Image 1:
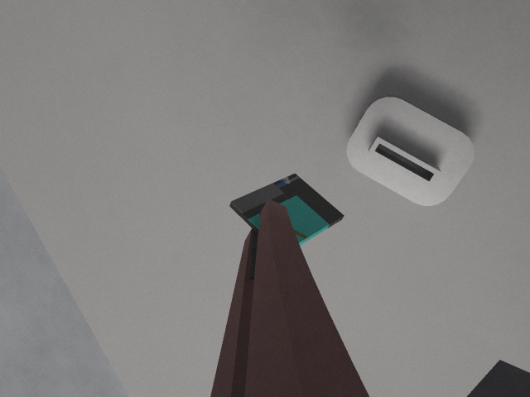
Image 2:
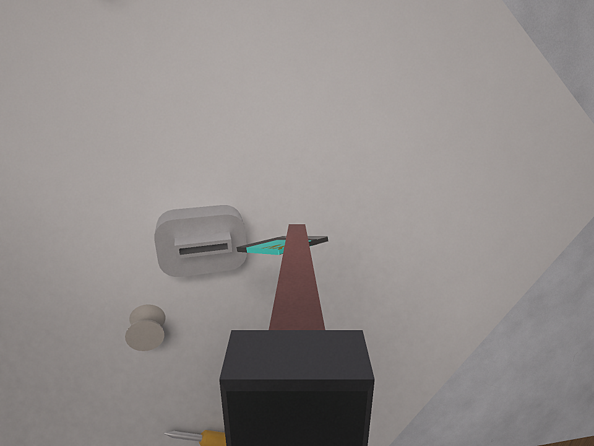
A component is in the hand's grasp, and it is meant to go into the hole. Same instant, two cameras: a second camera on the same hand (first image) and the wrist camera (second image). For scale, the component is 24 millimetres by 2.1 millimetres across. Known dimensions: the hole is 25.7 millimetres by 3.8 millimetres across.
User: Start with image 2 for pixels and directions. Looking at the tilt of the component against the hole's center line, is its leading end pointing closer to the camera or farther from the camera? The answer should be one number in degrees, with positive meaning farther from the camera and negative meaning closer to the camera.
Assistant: 18
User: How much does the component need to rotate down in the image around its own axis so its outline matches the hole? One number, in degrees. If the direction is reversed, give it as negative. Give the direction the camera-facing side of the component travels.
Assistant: 0
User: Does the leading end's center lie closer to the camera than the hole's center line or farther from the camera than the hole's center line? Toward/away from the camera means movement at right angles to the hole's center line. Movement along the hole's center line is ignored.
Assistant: closer
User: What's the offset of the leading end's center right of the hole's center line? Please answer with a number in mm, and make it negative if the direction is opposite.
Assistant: 26.9
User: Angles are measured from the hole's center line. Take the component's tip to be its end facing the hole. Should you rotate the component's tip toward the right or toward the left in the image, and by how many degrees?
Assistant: Toward the right, 25°
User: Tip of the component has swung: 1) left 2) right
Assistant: 1
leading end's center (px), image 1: [318, 195]
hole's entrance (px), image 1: [404, 162]
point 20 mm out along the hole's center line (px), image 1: [406, 172]
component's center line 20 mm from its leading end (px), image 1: [280, 215]
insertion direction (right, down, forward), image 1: [0.23, -0.27, 0.93]
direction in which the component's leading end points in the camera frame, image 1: [0.68, -0.32, 0.66]
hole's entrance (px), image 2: [204, 248]
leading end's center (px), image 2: [260, 243]
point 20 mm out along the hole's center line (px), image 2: [205, 266]
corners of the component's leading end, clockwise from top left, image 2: [236, 247], [282, 235], [282, 240], [237, 251]
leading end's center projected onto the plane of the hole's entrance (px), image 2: [247, 211]
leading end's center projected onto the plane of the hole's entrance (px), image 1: [329, 171]
